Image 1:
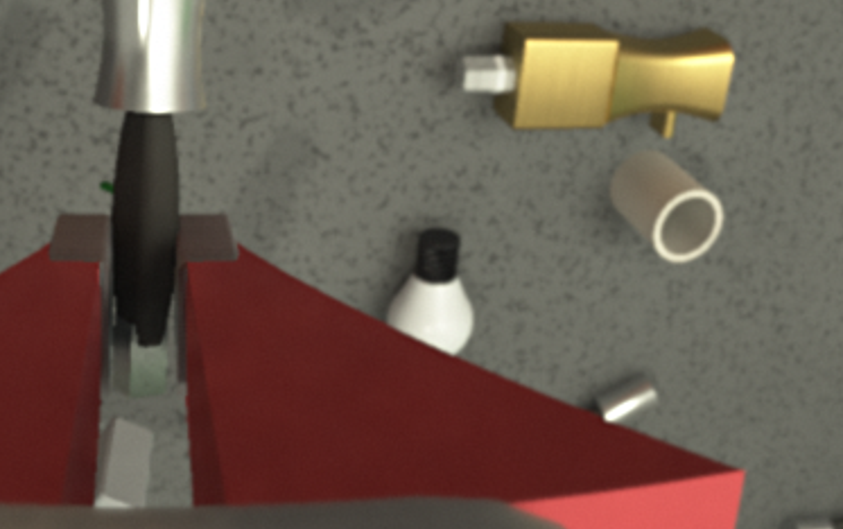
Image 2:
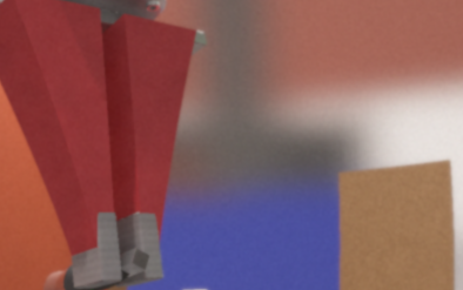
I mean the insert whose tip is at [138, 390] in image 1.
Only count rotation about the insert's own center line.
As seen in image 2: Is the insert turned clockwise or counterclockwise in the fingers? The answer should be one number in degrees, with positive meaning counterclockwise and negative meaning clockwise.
-28

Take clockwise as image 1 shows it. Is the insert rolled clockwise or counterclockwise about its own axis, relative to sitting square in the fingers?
Counterclockwise

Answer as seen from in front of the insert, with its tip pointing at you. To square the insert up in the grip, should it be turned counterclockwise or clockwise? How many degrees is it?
28° counterclockwise

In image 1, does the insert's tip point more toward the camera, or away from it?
Away
